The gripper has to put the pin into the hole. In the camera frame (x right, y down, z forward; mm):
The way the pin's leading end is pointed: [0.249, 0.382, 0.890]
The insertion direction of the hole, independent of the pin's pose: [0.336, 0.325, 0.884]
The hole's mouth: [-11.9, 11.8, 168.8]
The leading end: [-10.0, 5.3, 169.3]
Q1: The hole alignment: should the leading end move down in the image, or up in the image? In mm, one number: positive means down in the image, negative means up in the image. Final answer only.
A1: 6.2

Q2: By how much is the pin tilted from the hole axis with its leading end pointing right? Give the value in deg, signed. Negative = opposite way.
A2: -5

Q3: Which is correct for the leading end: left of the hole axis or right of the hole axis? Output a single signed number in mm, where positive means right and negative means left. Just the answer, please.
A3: 2.4

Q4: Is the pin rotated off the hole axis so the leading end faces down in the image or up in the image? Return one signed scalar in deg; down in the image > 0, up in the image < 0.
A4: 3
